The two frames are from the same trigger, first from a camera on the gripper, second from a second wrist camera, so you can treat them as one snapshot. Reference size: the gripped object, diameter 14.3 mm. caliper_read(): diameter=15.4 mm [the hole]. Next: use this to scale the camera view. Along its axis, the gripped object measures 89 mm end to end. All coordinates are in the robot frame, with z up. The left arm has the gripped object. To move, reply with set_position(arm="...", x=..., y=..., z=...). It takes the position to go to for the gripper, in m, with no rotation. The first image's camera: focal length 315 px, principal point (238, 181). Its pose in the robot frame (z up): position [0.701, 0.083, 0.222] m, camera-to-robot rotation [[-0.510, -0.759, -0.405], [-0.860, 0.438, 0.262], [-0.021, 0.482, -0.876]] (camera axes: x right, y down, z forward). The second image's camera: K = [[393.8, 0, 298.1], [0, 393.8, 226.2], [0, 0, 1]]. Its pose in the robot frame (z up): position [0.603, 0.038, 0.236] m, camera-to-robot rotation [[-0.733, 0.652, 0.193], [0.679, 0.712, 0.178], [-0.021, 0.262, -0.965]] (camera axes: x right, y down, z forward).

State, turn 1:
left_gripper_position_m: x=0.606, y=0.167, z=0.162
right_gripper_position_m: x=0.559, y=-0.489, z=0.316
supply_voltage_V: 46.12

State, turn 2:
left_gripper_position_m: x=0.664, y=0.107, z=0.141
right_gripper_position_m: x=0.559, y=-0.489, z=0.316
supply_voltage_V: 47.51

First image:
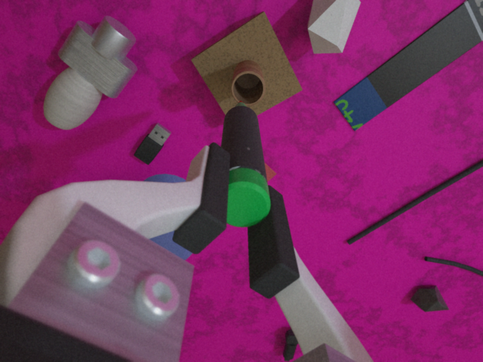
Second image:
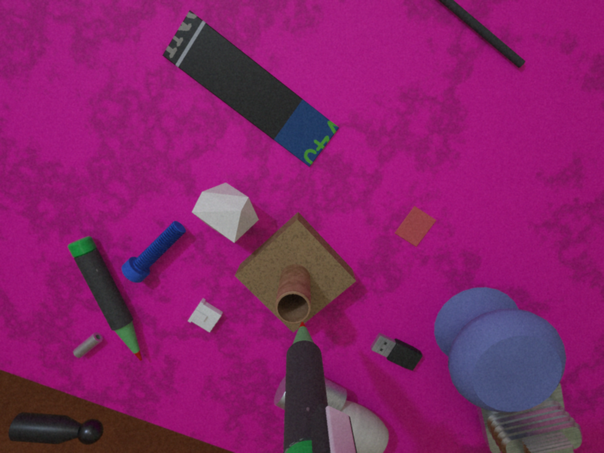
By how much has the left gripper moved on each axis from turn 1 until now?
x=0.058, y=-0.060, z=-0.021
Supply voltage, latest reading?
47.51 V
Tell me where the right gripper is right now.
x=0.559, y=-0.489, z=0.316
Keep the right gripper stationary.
set_position(arm="right", x=0.559, y=-0.489, z=0.316)
